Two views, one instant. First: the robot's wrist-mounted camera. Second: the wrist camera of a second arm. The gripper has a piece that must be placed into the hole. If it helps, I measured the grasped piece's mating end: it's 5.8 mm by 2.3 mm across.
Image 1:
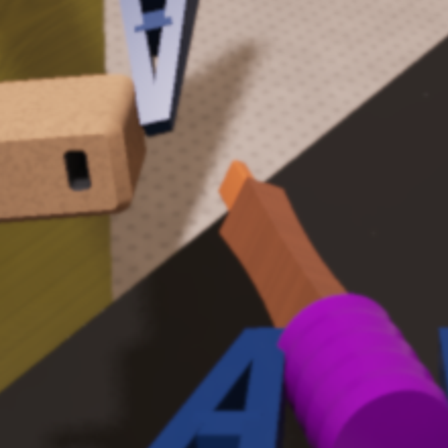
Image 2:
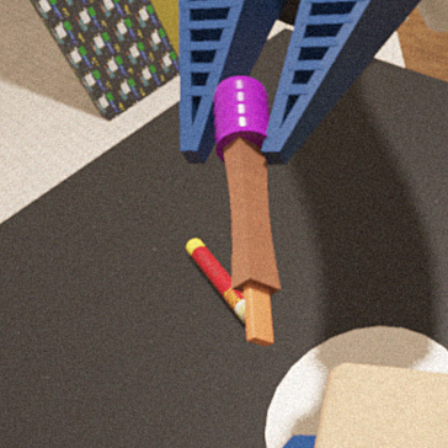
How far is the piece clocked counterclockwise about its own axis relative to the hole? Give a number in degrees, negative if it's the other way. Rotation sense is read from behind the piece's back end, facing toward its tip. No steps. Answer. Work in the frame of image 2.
-32
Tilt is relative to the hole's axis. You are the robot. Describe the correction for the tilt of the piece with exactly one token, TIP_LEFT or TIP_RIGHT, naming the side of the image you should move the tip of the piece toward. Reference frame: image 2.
TIP_LEFT
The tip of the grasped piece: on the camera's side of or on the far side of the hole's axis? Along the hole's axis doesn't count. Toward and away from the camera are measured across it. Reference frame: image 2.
Far side
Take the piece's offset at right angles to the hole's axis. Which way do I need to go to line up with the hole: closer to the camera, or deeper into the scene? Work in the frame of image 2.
Closer to the camera.
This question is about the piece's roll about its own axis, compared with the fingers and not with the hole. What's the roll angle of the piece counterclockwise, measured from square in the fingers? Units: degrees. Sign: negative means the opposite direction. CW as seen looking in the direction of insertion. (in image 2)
-28
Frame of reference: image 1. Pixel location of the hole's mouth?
(77,170)
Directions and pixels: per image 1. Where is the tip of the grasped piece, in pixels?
(231,177)
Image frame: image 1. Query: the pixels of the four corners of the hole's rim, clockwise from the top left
(64,152), (84,150), (90,188), (70,190)
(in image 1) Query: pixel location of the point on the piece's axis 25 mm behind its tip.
(274,249)
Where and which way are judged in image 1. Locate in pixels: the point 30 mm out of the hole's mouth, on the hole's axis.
(34,277)
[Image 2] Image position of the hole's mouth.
(372,377)
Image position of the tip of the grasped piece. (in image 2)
(260,342)
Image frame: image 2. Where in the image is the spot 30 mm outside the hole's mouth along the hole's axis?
(392,249)
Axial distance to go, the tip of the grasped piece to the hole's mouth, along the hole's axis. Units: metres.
0.006 m
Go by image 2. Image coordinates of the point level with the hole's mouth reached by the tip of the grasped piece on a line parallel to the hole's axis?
(254,366)
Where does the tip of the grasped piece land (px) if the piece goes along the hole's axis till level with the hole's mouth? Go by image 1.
(233,160)
